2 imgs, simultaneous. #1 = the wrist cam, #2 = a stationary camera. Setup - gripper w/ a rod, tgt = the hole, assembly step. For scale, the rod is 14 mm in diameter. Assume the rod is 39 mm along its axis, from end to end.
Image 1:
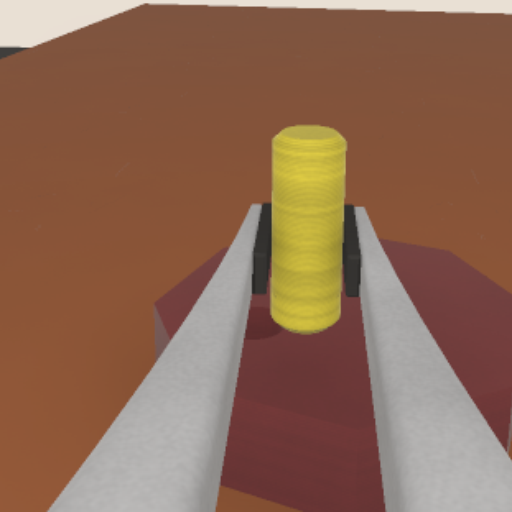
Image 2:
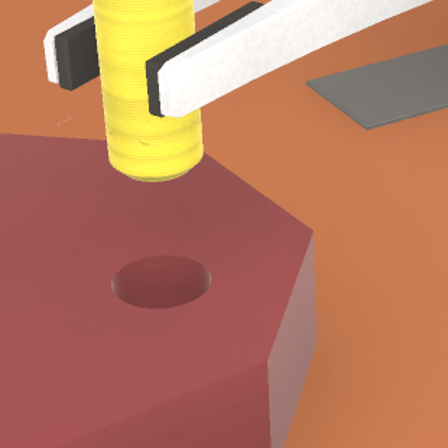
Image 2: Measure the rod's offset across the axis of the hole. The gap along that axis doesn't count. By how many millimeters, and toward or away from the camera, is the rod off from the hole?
18.3 mm away from the camera.

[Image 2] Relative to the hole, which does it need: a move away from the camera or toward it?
toward

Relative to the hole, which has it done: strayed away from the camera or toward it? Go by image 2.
away
